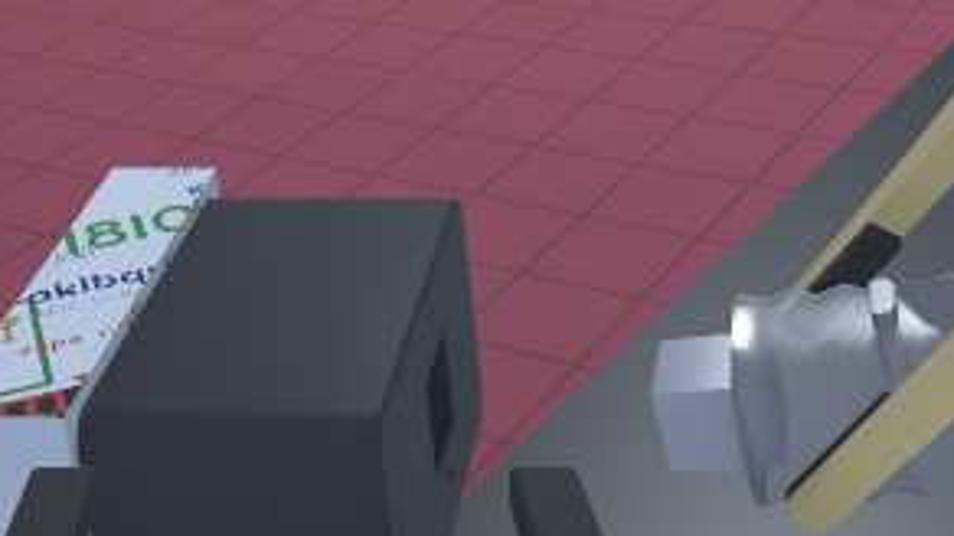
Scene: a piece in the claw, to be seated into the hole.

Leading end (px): (664, 405)
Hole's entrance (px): (440, 404)
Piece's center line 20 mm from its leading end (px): (844, 391)
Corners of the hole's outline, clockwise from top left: (443, 333), (453, 420), (437, 478), (426, 387)
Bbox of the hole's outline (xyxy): [426, 333, 453, 478]
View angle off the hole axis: 78.9 deg
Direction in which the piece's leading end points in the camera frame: [-0.93, 0.18, 0.33]
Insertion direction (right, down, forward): [-0.97, 0.05, 0.25]
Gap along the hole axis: 25.6 mm
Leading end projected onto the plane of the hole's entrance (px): (441, 400)
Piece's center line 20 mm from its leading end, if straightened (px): (848, 409)
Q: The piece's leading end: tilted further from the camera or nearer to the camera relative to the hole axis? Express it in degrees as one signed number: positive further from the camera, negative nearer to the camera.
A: 6.7
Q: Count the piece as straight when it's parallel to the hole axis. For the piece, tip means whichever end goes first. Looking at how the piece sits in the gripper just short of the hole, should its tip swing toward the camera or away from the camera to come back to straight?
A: Its tip should swing 6.7° toward the camera.
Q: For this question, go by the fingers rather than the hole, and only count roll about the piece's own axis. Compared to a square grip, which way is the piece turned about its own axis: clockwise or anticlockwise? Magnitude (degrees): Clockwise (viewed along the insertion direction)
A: Clockwise, 9.5 deg
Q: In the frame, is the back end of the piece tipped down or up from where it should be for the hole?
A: up
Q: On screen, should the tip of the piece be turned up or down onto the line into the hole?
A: up
